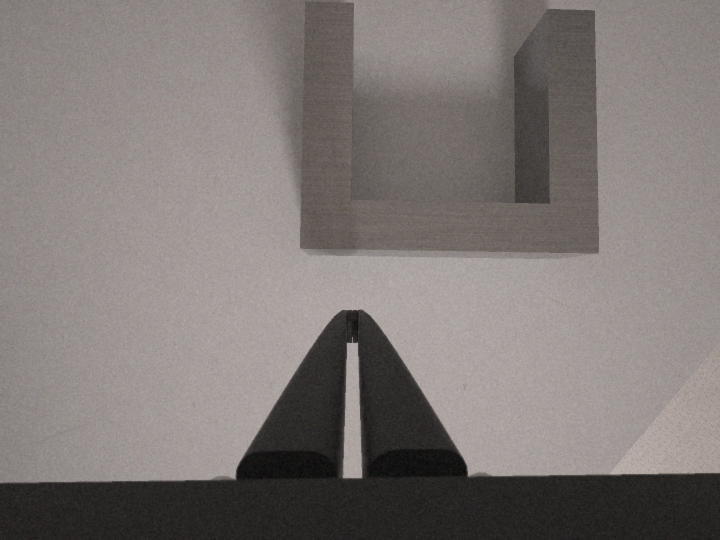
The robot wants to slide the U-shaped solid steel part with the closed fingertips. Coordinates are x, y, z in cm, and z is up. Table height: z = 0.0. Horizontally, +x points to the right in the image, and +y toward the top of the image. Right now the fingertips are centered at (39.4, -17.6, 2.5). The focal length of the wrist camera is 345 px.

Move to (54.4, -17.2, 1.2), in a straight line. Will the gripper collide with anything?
No.

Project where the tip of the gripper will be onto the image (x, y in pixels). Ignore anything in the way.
(641, 310)
